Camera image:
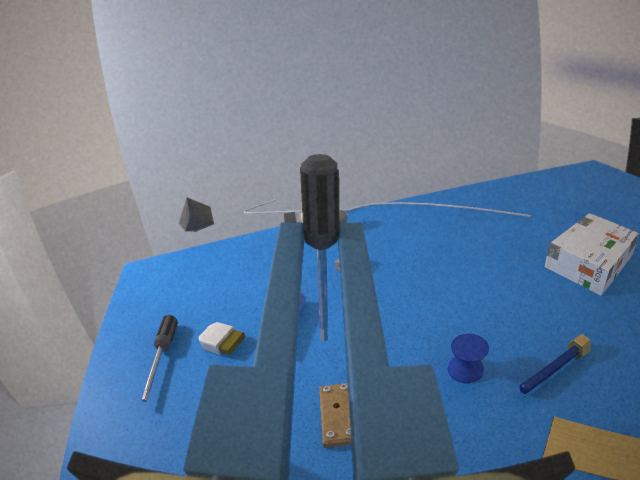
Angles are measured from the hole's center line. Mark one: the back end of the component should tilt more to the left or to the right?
left
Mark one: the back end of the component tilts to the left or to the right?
right
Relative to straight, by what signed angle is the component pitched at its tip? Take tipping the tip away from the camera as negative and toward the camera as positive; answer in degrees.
-3°
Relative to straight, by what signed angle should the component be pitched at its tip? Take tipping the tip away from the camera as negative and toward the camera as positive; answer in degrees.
+3°
